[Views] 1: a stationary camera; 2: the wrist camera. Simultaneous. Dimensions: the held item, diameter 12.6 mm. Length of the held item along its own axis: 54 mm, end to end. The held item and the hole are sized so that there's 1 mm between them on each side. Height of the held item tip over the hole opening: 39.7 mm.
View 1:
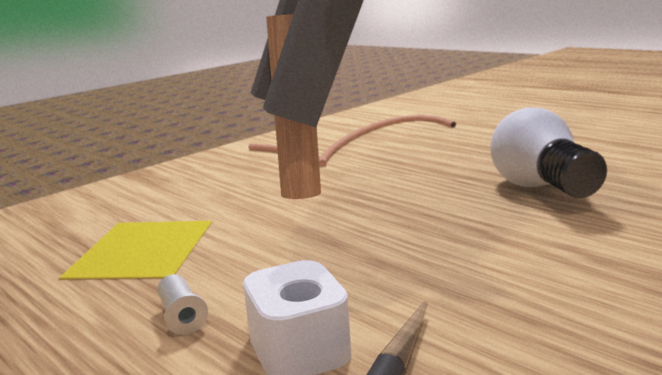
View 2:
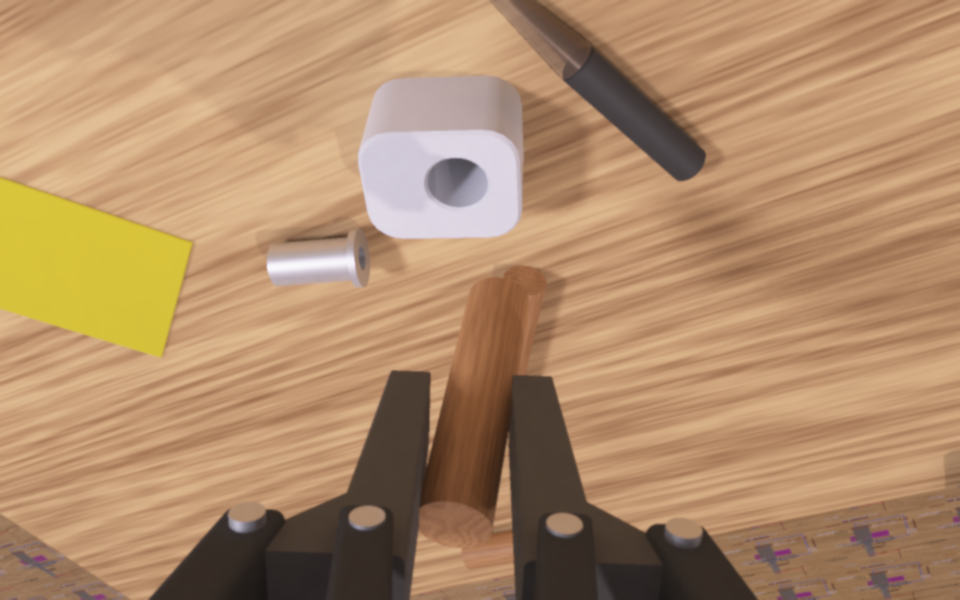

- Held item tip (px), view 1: [301, 193]
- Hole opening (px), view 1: [300, 290]
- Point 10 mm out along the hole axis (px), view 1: [297, 264]
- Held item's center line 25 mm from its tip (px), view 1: [295, 114]
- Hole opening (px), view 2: [457, 184]
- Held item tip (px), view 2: [498, 300]
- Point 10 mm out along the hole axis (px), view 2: [454, 211]
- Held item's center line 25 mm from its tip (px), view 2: [480, 390]
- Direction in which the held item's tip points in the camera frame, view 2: [0.15, -0.66, 0.74]
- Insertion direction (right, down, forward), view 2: [0.05, -0.69, 0.72]
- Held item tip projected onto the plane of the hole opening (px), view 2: [505, 184]
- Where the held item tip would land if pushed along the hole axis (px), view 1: [310, 304]
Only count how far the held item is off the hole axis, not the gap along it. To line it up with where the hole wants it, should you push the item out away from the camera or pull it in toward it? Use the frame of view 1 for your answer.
Push out
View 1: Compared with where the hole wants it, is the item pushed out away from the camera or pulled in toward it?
Pulled in
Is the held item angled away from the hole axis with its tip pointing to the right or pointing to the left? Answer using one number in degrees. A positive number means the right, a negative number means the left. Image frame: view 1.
-1
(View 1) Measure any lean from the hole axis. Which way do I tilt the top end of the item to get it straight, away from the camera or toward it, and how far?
Toward the camera, 6 degrees
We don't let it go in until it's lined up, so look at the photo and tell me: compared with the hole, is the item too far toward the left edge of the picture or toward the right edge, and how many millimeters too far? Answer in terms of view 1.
Toward the right edge, 3 mm
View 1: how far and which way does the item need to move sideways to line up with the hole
3 mm left
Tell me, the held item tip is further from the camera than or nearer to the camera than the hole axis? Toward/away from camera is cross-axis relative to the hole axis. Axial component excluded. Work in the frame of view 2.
Nearer
